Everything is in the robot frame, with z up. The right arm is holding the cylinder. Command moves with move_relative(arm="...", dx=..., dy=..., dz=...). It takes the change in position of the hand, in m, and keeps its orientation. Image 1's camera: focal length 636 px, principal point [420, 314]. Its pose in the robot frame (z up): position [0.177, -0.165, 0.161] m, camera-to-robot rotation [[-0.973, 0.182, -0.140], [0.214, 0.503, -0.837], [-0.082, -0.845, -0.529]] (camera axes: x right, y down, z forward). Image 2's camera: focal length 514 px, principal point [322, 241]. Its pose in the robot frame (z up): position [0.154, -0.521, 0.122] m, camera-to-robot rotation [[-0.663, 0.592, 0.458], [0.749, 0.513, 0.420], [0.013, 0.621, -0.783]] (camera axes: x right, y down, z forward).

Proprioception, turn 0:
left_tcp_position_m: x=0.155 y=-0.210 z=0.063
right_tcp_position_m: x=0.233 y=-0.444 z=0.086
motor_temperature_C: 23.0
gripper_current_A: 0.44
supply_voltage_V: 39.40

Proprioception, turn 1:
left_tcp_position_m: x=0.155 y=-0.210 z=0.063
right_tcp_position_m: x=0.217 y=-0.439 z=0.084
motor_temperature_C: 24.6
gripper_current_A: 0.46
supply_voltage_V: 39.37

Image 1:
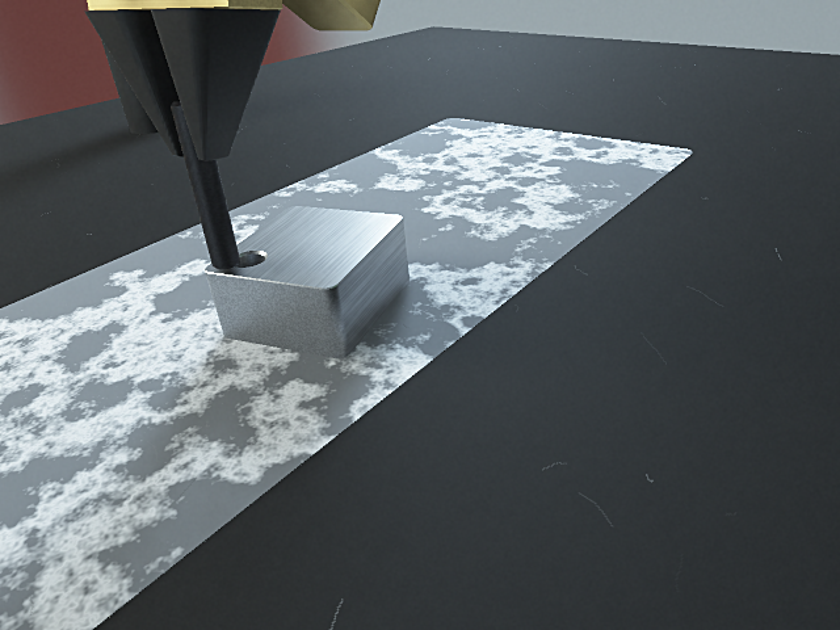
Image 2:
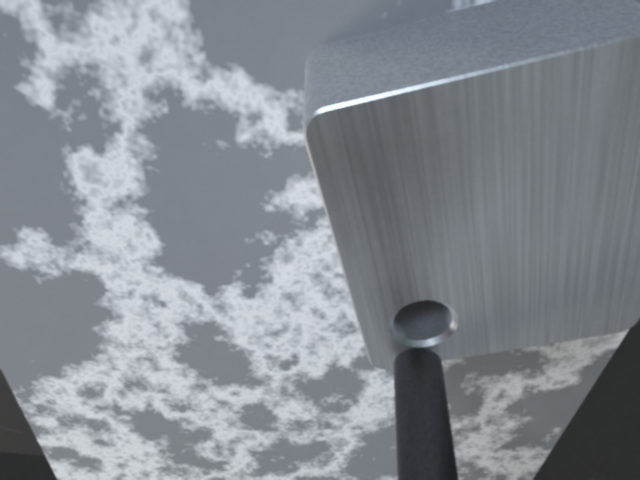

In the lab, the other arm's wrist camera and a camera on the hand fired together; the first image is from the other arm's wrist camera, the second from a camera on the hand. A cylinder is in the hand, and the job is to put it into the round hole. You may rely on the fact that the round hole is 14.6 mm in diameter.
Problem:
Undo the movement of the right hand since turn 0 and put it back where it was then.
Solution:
move_relative(arm="right", dx=0.016, dy=-0.005, dz=0.002)

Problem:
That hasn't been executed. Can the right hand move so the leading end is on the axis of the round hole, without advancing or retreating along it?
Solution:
move_relative(arm="right", dx=-0.009, dy=-0.007, dz=0.000)
